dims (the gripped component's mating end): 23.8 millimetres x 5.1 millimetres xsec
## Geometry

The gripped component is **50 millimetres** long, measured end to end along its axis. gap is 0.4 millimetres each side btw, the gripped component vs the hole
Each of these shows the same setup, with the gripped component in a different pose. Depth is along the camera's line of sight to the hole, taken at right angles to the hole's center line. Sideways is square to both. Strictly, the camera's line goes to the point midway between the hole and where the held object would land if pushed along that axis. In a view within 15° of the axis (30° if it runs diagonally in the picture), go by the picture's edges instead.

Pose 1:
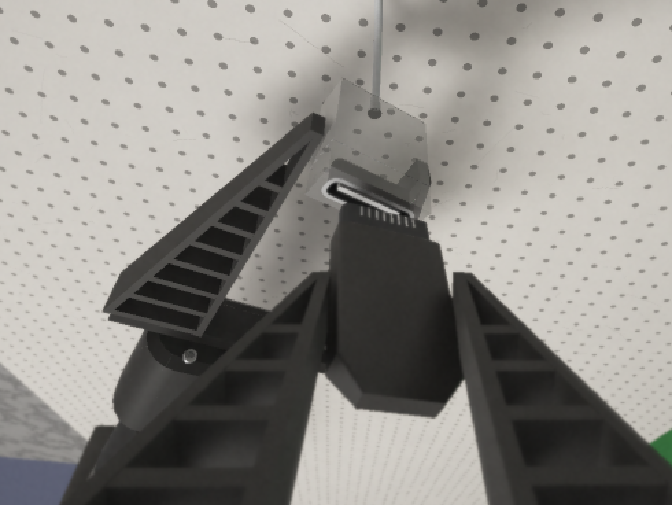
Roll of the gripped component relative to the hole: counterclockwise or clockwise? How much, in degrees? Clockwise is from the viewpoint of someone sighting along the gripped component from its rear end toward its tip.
12° counterclockwise
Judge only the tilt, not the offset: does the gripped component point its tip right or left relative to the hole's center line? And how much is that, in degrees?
4° left
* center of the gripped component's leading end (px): (383,218)
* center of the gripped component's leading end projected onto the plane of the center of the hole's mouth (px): (384,206)

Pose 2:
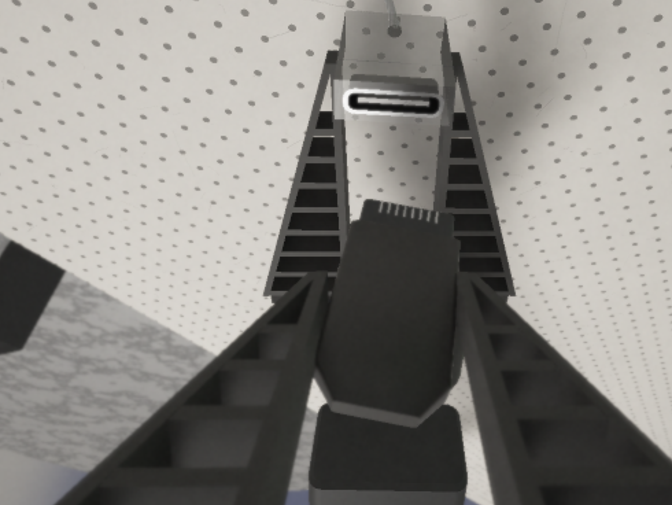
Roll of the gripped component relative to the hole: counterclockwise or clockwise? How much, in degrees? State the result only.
3° clockwise
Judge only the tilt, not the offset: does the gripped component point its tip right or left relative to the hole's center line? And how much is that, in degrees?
8° right
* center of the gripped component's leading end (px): (408,212)
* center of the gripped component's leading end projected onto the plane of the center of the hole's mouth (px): (407,155)

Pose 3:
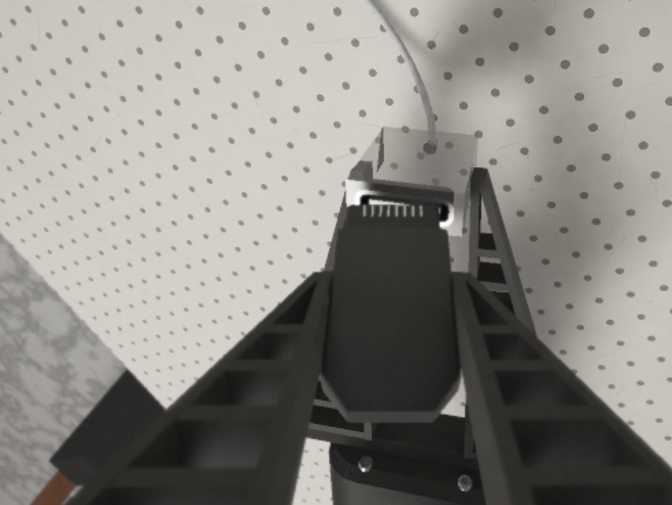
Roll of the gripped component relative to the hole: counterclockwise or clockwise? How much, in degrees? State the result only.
3° clockwise
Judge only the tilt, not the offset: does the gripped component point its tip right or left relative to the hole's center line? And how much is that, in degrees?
18° left
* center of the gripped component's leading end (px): (392,210)
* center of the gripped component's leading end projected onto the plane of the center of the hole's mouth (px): (395,204)

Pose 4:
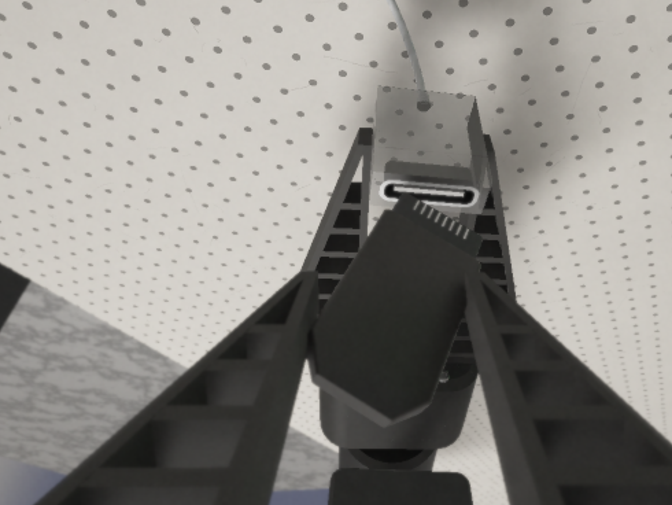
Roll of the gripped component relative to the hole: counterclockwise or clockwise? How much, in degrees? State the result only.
12° clockwise
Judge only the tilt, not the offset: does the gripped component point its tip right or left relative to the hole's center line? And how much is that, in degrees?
23° right
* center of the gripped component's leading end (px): (440,219)
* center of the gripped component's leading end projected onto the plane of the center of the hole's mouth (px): (438,195)

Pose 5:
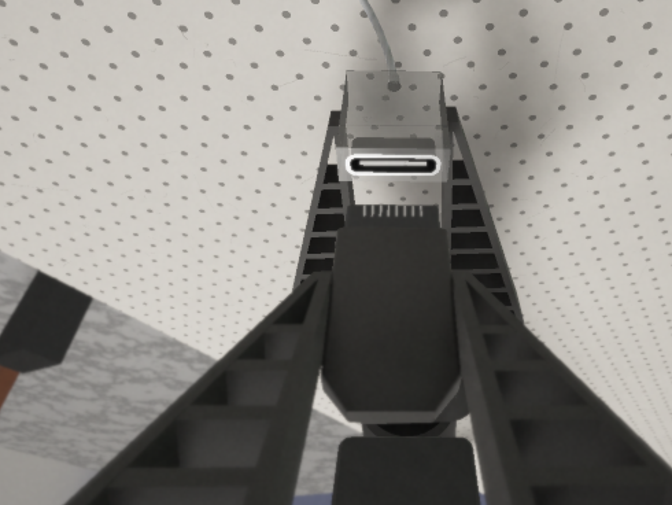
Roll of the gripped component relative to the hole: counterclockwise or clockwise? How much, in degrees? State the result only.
0°
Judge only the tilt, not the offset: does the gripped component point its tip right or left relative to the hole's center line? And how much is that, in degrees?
0°
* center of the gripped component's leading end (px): (392,210)
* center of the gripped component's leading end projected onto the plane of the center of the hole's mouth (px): (393,165)

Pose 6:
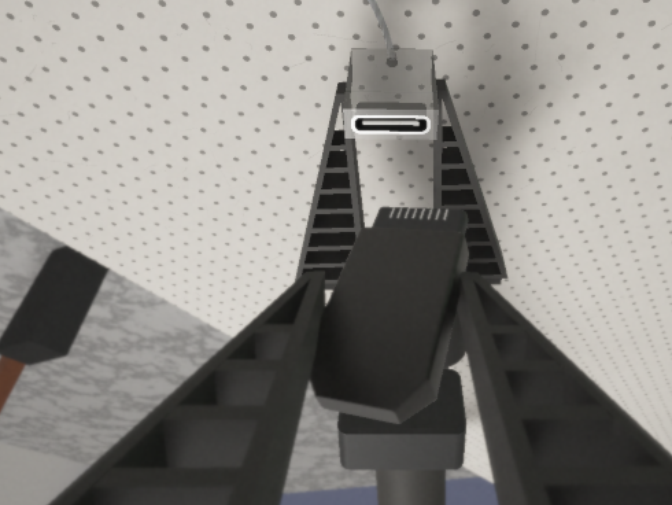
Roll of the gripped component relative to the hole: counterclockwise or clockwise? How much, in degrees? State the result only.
15° counterclockwise
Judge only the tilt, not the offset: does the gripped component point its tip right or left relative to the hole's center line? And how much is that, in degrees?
16° right
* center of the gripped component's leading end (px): (422,214)
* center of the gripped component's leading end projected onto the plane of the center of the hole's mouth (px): (417,105)

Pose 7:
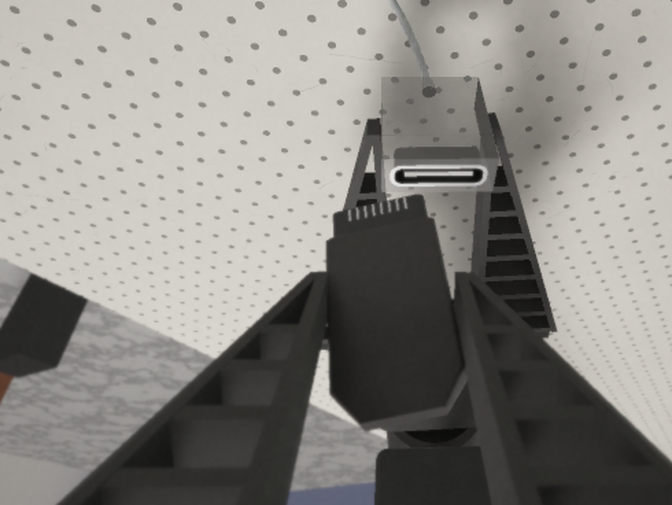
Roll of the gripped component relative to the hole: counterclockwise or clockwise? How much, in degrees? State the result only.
12° counterclockwise
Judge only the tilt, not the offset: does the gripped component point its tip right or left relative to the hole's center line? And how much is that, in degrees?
6° left
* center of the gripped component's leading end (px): (378,208)
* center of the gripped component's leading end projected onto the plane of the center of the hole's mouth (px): (378,174)

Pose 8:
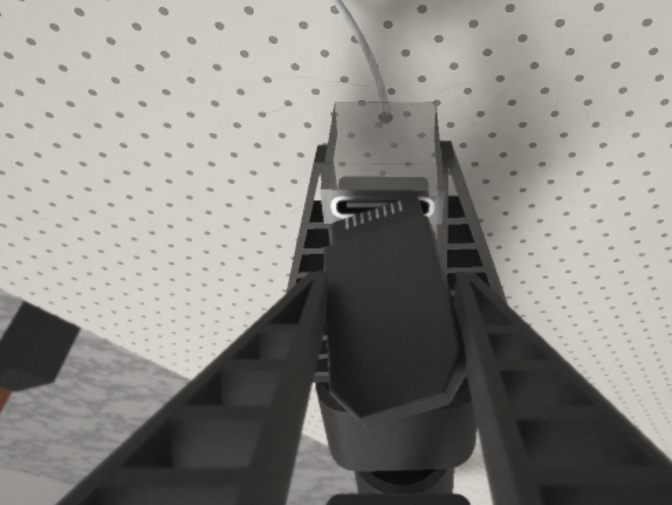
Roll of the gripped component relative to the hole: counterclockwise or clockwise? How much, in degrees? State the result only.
18° counterclockwise
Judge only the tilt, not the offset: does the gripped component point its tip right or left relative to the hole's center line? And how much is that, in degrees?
8° left
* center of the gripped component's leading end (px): (375,214)
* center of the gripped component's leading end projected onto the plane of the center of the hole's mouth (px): (375,209)
